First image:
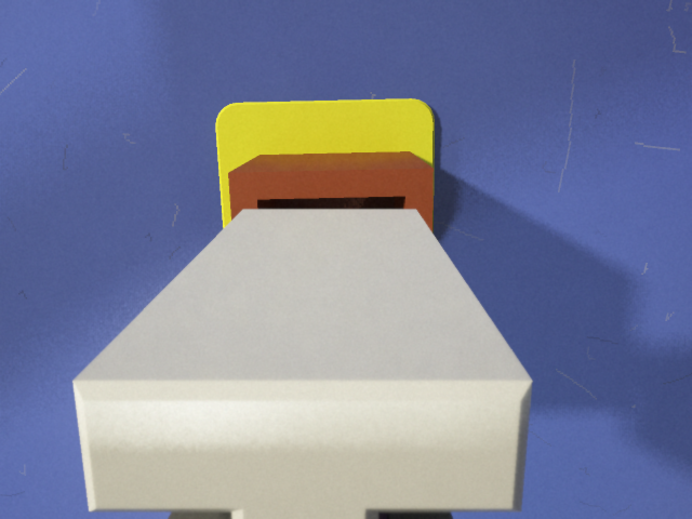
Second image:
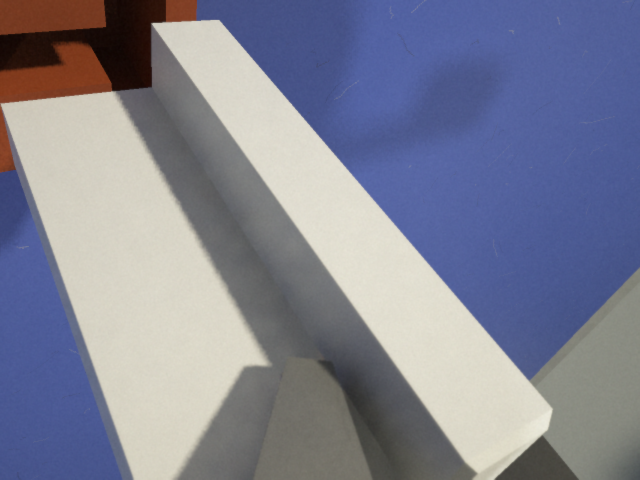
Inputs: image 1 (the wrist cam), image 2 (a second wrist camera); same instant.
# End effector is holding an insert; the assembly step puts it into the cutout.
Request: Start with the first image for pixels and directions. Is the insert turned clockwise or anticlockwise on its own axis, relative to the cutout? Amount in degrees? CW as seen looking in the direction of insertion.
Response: clockwise, 1 degree
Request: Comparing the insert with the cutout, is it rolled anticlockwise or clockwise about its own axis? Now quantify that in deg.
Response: clockwise, 1 degree
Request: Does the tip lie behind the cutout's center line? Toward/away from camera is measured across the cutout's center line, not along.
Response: no
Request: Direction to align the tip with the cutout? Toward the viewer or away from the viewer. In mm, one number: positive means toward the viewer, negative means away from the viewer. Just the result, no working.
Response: -1
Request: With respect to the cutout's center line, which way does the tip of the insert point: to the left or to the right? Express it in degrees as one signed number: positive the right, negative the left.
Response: 0
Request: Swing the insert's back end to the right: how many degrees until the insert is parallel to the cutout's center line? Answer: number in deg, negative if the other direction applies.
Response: 0
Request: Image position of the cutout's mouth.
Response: (333, 269)
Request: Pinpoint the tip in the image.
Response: (330, 290)
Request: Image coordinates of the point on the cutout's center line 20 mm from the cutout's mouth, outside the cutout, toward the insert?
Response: (331, 292)
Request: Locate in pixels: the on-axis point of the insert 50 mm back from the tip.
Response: (321, 394)
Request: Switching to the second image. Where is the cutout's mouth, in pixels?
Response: (78, 58)
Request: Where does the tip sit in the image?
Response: (116, 117)
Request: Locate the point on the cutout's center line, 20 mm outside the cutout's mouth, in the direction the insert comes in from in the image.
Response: (107, 112)
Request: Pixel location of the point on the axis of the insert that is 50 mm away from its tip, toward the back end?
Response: (226, 318)
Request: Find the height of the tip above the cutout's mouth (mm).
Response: 22 mm
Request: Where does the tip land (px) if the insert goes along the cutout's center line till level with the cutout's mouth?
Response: (84, 57)
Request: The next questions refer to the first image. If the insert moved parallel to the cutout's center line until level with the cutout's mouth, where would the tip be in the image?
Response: (332, 265)
